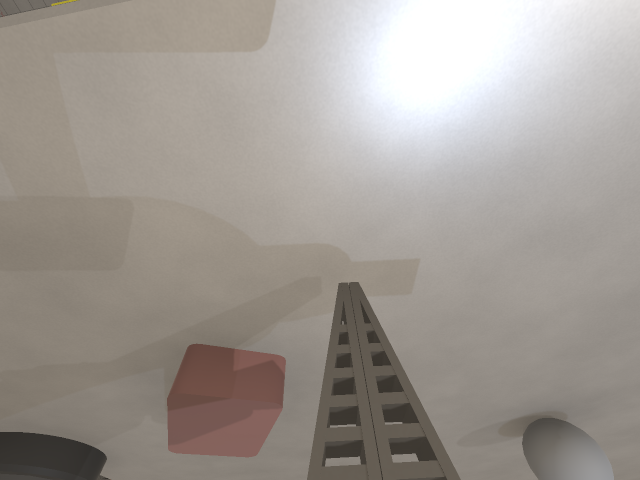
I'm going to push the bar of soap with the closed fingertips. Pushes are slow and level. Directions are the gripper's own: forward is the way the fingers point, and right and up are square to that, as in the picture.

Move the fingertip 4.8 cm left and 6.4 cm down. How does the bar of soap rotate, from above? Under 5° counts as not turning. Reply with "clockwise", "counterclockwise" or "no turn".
no turn

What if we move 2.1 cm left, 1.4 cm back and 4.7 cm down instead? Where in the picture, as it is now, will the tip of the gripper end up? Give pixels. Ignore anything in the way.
(297, 397)
